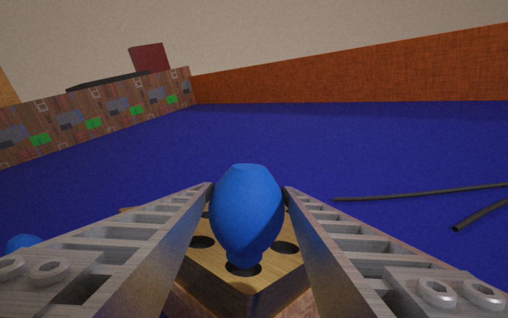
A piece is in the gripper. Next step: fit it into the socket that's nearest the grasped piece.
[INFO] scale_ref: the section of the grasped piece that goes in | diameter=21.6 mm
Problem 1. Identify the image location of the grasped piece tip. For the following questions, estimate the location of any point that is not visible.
(243, 261)
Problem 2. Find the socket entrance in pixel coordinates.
(243, 266)
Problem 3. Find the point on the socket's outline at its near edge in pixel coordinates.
(242, 276)
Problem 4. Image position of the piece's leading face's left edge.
(233, 261)
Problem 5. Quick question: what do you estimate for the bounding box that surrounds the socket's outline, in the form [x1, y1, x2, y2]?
[225, 257, 261, 277]
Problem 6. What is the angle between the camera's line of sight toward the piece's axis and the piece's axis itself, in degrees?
57°
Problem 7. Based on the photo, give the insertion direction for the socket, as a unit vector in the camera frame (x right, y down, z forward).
[-0.09, 0.99, 0.08]
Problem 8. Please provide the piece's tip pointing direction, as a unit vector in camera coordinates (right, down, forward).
[-0.05, 0.98, 0.18]
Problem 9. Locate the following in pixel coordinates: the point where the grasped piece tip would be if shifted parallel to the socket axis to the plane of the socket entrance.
(242, 280)
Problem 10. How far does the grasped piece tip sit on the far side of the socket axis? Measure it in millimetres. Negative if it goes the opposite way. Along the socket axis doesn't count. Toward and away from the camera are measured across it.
-15.7
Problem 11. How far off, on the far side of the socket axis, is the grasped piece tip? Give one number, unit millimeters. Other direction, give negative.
-15.7
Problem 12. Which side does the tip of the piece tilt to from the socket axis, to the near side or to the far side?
Far side
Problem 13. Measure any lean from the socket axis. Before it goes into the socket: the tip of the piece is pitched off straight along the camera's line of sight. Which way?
Away from the lens
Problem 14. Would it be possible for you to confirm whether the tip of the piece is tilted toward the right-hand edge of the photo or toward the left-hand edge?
It is tilted toward the right-hand edge.
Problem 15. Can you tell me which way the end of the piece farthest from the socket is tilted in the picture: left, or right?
Left
